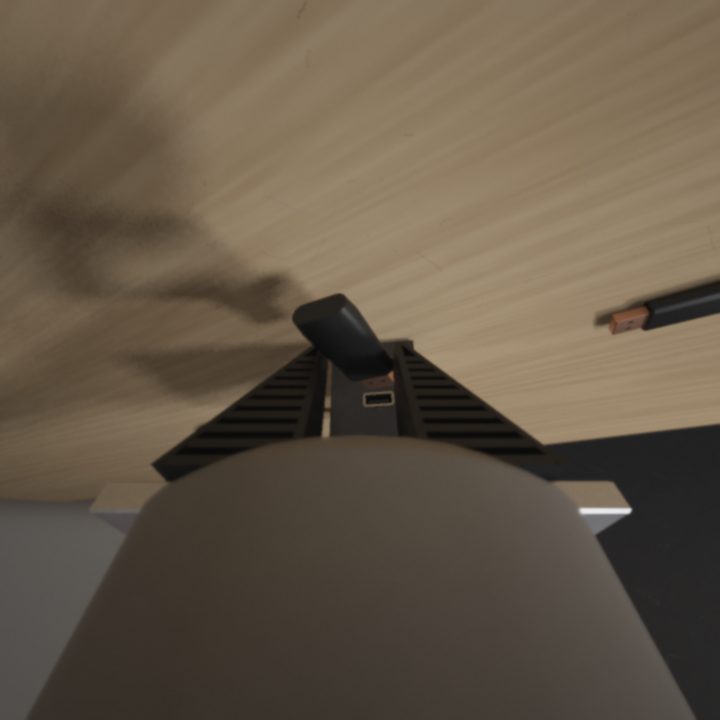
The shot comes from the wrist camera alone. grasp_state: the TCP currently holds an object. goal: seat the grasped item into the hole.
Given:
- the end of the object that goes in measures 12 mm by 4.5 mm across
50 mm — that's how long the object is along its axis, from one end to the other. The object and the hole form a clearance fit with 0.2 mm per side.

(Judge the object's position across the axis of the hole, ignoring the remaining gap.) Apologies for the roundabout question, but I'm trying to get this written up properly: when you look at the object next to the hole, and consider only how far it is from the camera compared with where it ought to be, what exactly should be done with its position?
Move it farther from the camera
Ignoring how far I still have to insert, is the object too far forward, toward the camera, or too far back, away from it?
It's too far forward.
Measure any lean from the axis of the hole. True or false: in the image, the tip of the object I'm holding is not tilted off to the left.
True
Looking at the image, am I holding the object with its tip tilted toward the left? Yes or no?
No
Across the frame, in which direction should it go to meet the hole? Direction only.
left
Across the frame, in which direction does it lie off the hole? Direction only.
right
